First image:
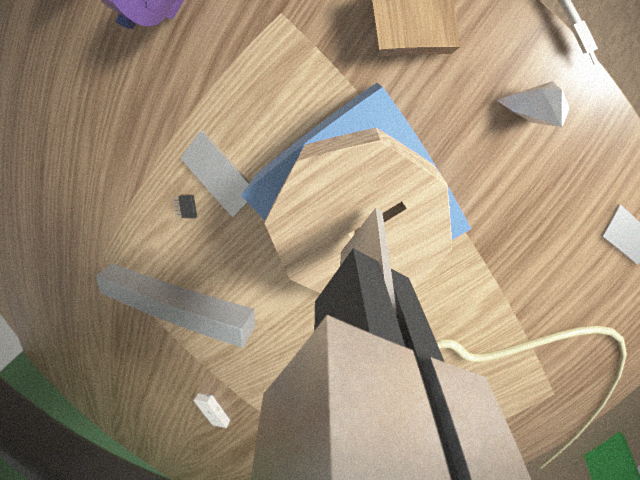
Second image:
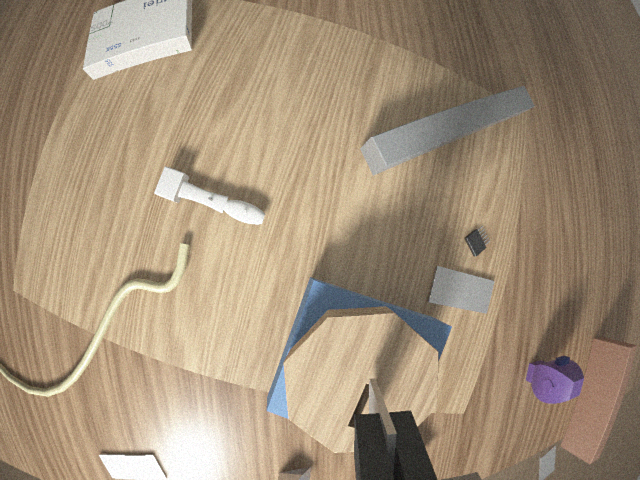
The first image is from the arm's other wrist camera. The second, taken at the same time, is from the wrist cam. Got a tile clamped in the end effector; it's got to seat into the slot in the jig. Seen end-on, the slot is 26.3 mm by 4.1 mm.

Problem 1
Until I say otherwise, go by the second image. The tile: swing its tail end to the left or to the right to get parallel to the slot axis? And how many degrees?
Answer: 0°
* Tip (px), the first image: [360, 231]
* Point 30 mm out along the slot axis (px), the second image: [366, 436]
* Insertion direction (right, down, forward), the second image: [0.01, 0.09, 1.00]
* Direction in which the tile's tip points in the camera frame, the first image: [0.07, -0.56, 0.83]
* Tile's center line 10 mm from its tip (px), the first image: [361, 246]

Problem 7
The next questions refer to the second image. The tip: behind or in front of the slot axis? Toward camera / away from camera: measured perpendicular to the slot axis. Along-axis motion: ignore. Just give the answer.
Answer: In front

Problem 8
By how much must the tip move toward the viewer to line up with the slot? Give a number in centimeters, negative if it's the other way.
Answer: -0.40

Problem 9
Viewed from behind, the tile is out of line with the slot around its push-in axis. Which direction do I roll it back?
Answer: Clockwise

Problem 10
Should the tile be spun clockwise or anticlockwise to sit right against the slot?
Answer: clockwise
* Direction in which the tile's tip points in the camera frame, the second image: [0.02, 0.11, 0.99]
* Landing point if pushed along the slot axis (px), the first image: [360, 225]
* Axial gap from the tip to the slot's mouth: 0.54 cm
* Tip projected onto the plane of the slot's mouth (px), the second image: [370, 397]
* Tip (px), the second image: [372, 401]
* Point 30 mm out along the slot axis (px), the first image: [383, 266]

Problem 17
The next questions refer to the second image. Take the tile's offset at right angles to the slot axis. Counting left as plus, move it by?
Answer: 6.1 mm

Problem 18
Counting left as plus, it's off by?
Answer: -6.1 mm
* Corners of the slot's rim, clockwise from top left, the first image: [349, 233], [401, 201], [406, 209], [354, 240]
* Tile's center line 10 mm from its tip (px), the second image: [374, 409]
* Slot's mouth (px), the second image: [360, 406]
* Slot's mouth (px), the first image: [377, 221]

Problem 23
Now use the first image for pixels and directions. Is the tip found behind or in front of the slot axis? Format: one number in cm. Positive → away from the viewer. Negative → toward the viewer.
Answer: +0.09

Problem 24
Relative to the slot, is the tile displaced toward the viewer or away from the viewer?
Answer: Away from the viewer
